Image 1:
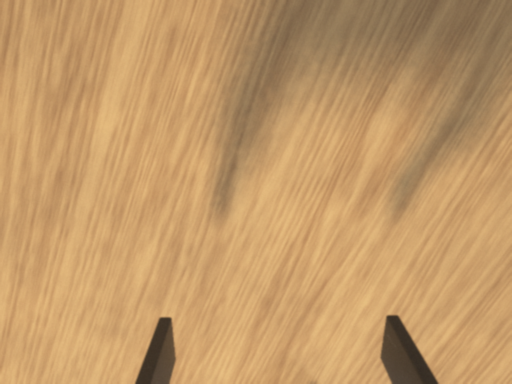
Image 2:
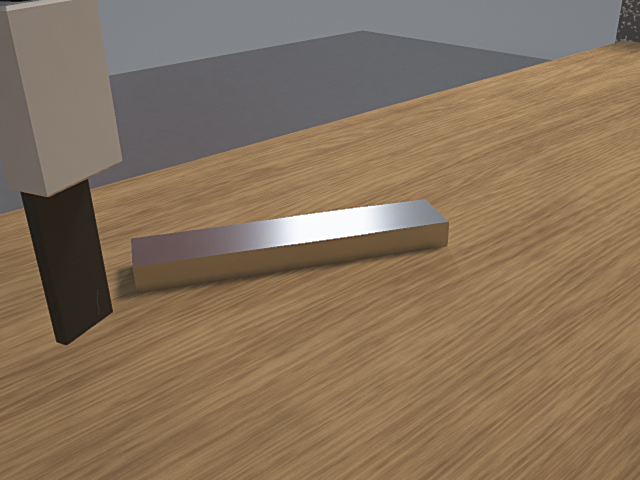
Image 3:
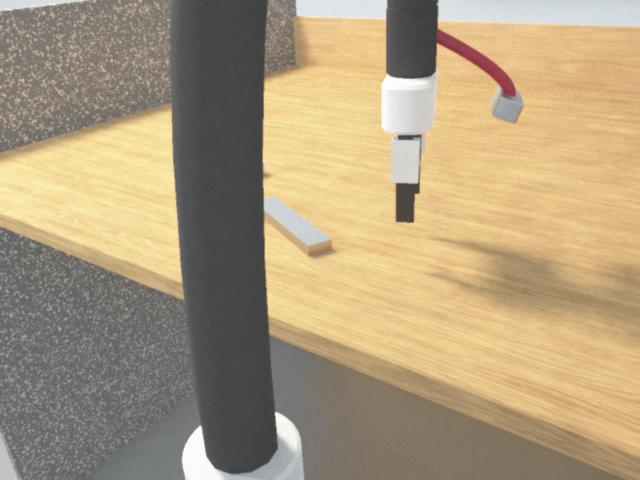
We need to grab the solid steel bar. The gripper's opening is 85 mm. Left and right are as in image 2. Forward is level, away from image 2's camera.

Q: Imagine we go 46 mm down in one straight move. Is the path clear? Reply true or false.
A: true
